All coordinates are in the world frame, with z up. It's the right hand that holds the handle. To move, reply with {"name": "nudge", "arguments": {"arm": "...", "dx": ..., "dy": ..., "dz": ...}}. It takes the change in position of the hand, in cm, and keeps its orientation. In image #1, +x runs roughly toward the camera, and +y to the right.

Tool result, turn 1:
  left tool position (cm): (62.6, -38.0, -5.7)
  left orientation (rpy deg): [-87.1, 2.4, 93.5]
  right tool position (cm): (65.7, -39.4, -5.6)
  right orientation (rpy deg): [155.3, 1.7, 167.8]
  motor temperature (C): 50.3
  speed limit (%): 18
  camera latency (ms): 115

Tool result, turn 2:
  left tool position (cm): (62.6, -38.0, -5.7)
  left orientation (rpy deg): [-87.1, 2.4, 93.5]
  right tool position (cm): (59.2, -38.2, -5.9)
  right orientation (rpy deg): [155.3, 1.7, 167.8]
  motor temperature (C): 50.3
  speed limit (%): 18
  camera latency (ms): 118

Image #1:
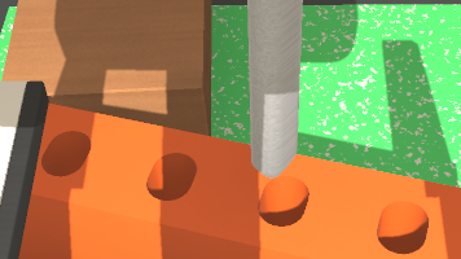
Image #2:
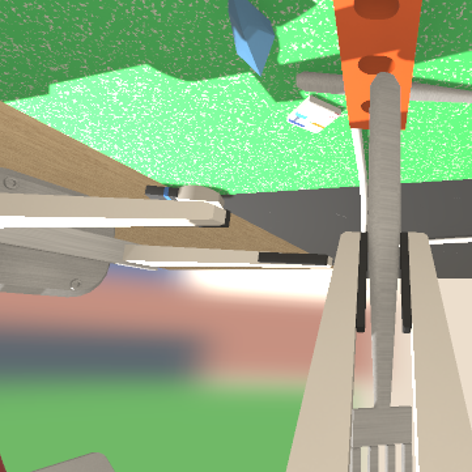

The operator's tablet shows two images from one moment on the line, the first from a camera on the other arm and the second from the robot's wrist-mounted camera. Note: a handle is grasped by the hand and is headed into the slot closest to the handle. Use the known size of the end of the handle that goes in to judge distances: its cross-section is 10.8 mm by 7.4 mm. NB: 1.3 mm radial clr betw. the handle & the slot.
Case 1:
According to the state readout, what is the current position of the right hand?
(59.2, -38.2, -5.9)

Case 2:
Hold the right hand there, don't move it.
{"name": "nudge", "arguments": {"arm": "right", "dx": 0.0, "dy": 0.0, "dz": 0.0}}

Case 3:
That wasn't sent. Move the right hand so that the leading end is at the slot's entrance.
{"name": "nudge", "arguments": {"arm": "right", "dx": 0.4, "dy": 0.2, "dz": -0.7}}
